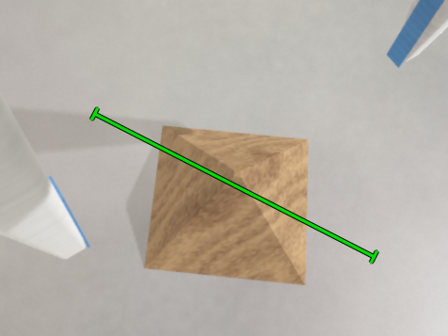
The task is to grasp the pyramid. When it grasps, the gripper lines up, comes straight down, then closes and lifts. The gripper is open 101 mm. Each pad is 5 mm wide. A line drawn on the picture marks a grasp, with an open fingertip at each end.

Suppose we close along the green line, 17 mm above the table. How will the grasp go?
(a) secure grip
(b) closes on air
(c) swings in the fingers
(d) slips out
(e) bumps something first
d
